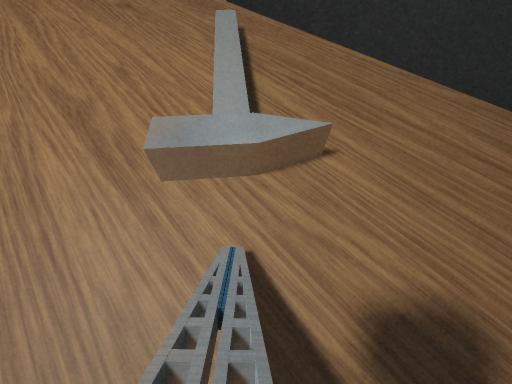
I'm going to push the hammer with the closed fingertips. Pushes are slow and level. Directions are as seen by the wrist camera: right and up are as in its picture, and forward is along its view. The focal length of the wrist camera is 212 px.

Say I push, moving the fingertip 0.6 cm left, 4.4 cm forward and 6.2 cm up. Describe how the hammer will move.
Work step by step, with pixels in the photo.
The push goes from (233, 254) to (231, 152).
In the photo, it goes mostly up.
The center of mass is at (227, 130). Projected to the push's height, it's at (228, 140).
The push's line passes through the center of mass.
Pushing up, through the center of mass, slides it with almost no turn.
Answer: It slides along with almost no turn.

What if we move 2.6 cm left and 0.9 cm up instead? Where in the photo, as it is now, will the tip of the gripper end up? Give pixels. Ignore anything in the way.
(183, 237)
